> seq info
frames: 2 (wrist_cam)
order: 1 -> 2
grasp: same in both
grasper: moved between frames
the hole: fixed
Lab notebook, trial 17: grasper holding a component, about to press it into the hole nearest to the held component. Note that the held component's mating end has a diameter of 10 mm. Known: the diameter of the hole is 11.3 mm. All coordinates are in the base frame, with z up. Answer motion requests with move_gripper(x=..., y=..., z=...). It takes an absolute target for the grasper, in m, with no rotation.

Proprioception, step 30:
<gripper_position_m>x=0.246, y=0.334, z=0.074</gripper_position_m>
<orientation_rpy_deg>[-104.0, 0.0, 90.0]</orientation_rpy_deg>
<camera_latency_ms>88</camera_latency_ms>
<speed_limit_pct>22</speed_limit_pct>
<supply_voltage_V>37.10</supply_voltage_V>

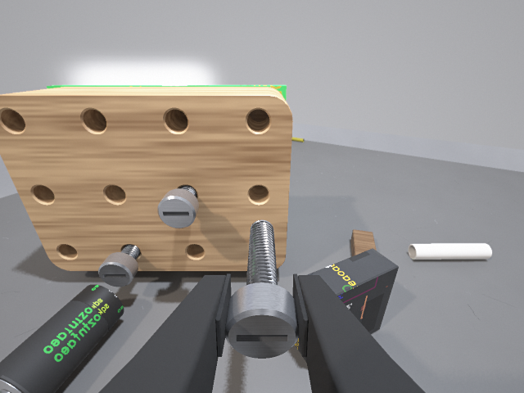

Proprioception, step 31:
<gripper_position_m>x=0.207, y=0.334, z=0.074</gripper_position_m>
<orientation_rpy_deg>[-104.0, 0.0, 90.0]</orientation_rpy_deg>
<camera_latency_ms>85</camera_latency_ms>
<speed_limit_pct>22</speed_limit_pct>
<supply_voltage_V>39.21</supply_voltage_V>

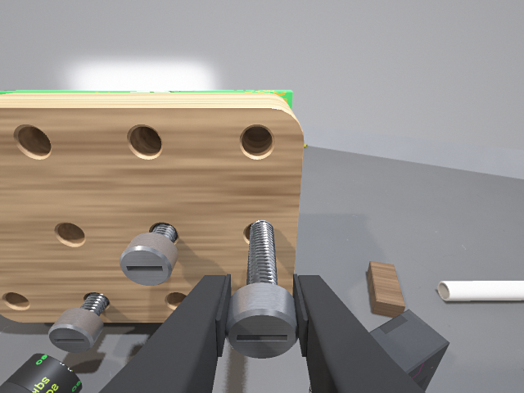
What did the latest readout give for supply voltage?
39.21 V
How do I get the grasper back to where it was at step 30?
move_gripper(x=0.246, y=0.334, z=0.074)
